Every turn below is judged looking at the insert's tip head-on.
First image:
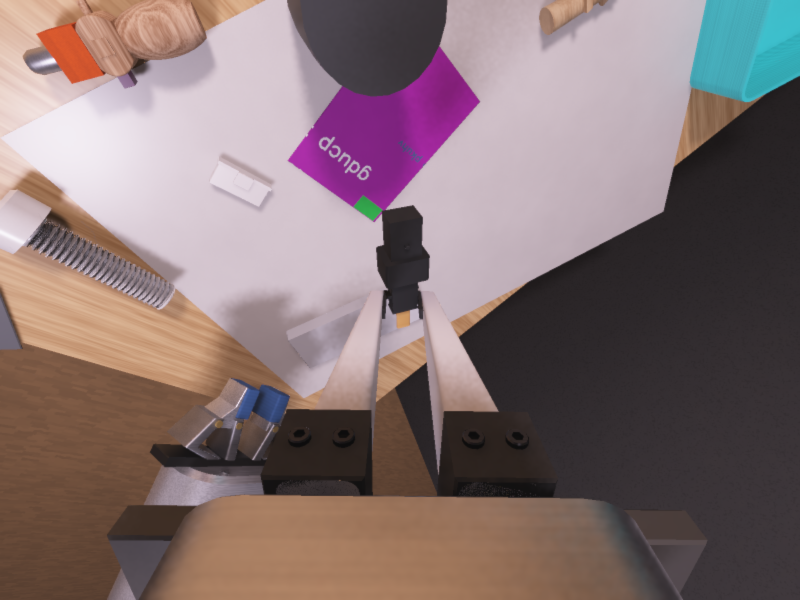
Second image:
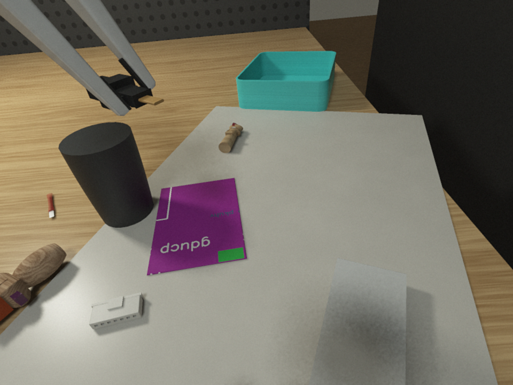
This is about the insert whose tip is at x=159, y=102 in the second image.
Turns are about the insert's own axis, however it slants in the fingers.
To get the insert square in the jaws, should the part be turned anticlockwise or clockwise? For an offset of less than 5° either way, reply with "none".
anticlockwise
